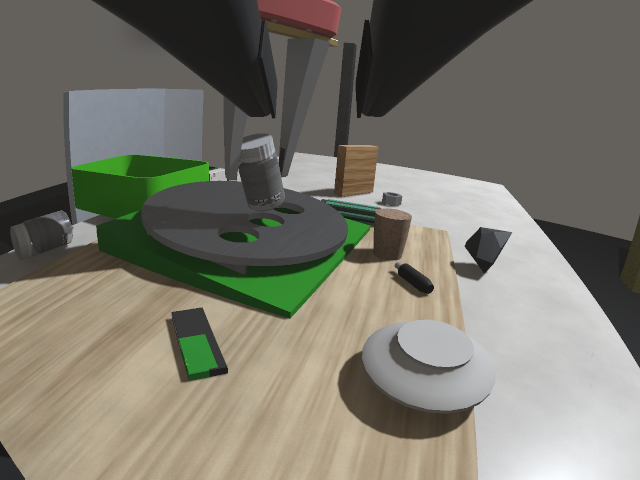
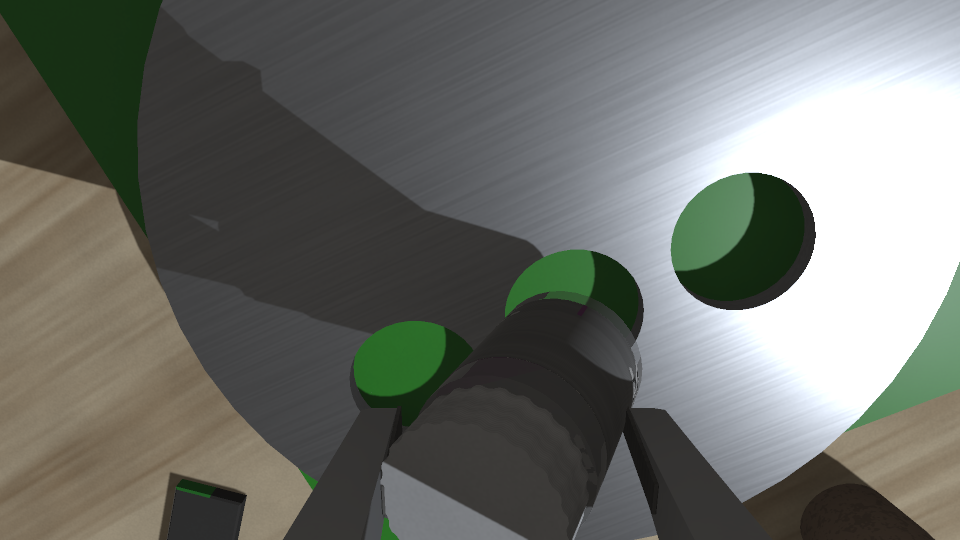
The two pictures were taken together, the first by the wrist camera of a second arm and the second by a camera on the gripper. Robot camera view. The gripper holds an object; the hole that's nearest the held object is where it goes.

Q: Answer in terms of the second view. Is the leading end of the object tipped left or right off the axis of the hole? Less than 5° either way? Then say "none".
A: right
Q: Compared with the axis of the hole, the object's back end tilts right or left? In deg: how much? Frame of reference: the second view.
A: left, 21°
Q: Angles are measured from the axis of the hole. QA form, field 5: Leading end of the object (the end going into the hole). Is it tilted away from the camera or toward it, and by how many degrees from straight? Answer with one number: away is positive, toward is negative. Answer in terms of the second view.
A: 7°
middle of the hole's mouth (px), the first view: (265, 219)
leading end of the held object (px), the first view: (266, 201)
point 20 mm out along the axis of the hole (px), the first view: (268, 198)
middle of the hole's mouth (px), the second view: (574, 315)
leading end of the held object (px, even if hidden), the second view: (568, 358)
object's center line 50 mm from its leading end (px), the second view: (490, 481)
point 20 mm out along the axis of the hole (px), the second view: (585, 350)
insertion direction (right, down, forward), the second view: [0.00, -0.33, 0.94]
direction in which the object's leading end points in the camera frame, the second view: [0.37, -0.30, 0.88]
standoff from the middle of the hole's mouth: 18.1 mm
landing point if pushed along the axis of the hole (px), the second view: (560, 325)
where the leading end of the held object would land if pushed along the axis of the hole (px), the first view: (264, 220)
